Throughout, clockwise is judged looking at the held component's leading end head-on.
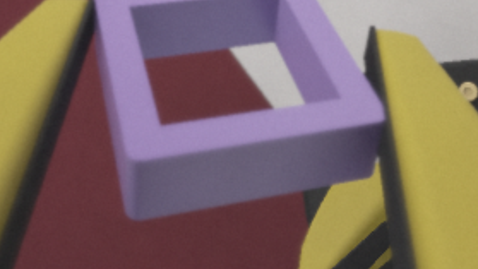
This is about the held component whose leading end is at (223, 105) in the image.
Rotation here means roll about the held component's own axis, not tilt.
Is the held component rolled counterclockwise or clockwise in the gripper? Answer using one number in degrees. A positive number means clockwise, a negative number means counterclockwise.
19.4
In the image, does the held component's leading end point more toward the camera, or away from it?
away
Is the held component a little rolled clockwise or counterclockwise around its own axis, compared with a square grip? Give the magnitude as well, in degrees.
19.4° clockwise
